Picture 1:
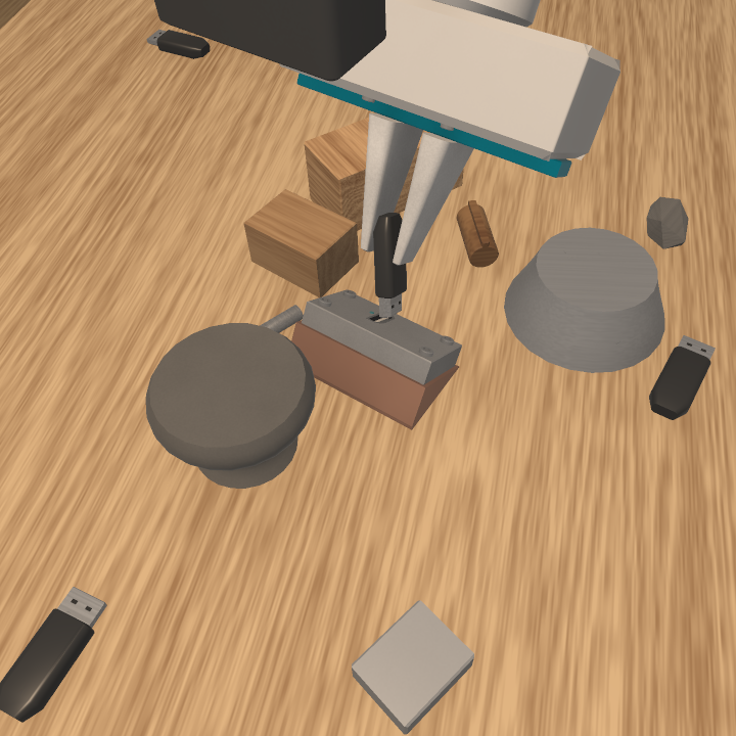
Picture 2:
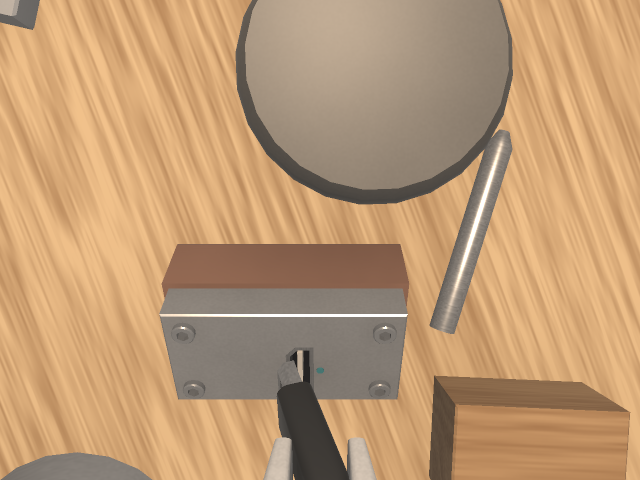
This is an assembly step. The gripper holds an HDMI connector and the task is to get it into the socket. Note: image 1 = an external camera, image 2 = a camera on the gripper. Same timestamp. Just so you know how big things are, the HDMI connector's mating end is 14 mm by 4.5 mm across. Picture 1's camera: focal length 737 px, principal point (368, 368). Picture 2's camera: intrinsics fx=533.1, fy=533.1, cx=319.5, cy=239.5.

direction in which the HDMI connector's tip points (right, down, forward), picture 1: [0.04, 0.93, 0.38]
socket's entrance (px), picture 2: (300, 370)
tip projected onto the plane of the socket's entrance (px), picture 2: (286, 371)
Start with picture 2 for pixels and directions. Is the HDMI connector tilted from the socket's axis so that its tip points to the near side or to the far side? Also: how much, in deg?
far side, 8 deg
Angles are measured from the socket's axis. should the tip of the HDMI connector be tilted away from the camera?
no
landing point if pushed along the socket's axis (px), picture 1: (389, 320)
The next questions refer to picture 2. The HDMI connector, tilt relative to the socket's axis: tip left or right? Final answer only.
left
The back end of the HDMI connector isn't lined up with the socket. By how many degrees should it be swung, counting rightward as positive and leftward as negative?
-16°
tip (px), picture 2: (286, 382)
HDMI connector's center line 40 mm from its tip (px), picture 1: (389, 220)
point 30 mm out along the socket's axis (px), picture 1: (401, 253)
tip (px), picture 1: (391, 313)
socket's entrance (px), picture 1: (382, 317)
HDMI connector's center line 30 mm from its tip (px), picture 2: (319, 474)
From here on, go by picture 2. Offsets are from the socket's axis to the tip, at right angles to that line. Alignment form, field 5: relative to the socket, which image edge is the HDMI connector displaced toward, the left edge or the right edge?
Left edge
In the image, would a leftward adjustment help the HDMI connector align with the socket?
No
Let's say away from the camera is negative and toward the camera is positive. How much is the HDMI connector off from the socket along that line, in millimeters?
-1 mm
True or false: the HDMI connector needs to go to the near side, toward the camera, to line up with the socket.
True
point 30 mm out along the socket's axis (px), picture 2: (295, 472)
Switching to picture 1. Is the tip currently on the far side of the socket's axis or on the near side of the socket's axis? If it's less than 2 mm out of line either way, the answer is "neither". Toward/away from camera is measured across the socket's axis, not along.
neither
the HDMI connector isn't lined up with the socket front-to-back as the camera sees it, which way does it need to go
back, away from the camera
